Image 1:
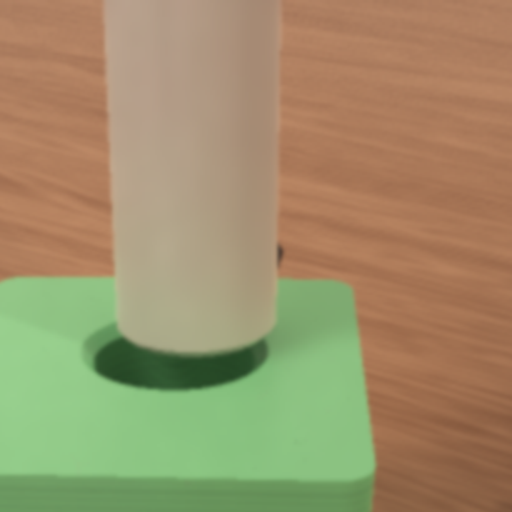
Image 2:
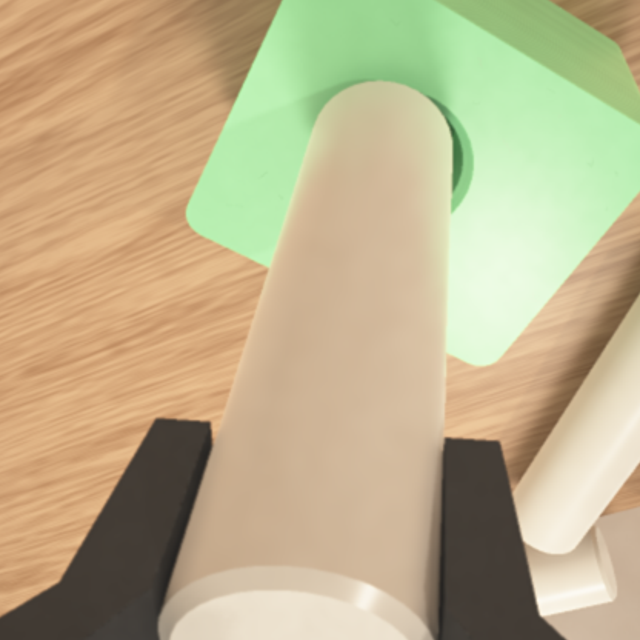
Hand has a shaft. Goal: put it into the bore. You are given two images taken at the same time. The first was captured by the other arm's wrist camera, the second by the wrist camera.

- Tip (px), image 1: (196, 328)
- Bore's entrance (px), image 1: (174, 350)
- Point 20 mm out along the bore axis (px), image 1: (175, 231)
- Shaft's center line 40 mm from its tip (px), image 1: (192, 79)
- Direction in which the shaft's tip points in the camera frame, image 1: [0.06, 0.84, 0.54]
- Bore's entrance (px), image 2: (393, 165)
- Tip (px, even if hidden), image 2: (382, 146)
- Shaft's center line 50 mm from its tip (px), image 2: (355, 307)
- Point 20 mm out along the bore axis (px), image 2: (387, 218)
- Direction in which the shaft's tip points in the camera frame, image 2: [0.07, -0.64, 0.77]
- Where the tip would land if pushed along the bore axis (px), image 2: (382, 141)
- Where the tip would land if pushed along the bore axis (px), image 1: (196, 339)
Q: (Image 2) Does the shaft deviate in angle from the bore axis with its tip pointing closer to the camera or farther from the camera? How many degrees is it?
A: Closer, 1°
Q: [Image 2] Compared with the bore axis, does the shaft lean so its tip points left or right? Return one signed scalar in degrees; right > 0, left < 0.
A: 1
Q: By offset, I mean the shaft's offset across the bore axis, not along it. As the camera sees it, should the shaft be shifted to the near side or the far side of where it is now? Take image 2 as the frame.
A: the far side
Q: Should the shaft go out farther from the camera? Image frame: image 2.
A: Yes
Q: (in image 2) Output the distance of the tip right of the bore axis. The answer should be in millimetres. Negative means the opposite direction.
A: -2
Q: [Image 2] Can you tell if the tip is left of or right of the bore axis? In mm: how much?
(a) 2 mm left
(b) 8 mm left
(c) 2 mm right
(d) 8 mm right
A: a
